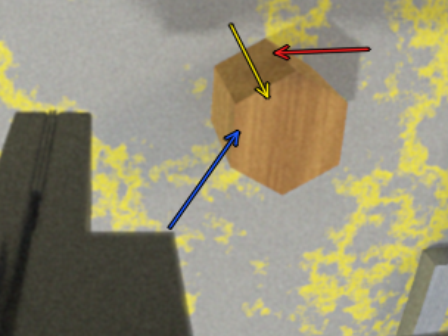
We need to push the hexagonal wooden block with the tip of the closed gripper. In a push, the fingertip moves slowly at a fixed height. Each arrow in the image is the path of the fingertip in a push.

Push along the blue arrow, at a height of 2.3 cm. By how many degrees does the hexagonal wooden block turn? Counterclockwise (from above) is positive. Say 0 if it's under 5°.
-29
